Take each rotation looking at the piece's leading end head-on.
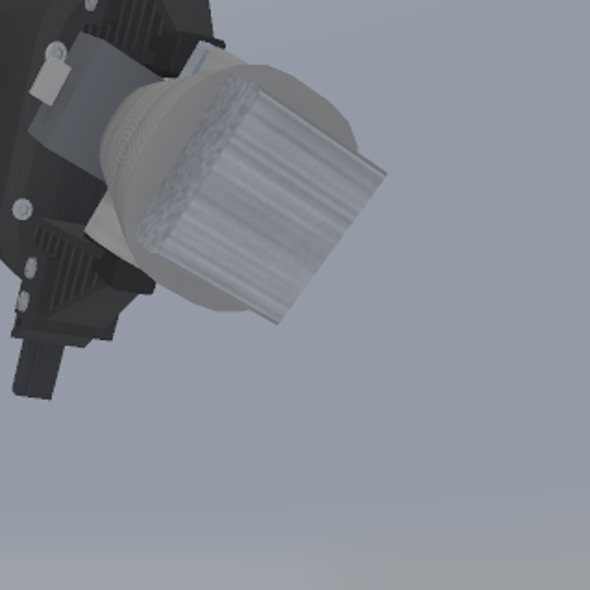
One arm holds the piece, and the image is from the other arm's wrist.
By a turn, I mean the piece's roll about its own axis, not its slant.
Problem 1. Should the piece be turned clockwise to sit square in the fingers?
No
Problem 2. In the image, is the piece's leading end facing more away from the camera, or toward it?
Toward
